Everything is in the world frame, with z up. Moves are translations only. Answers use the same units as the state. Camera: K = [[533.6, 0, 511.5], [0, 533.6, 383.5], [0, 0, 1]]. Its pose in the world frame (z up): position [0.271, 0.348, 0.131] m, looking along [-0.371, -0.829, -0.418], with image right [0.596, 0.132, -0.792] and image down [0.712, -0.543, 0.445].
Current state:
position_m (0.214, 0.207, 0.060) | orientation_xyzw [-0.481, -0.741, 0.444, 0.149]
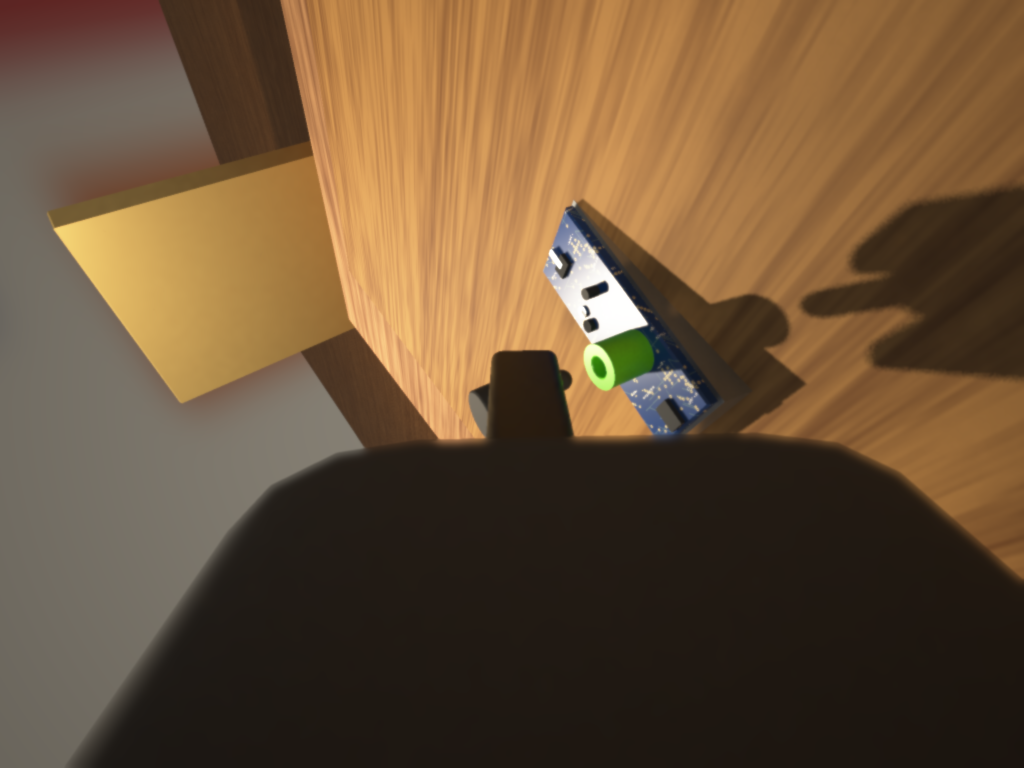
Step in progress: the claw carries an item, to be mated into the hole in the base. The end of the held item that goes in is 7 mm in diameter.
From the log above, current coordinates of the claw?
(0.214, 0.207, 0.060)

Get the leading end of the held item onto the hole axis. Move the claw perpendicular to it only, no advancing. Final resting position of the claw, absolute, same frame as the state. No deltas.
(0.215, 0.207, 0.060)

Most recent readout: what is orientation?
[-0.481, -0.741, 0.444, 0.149]
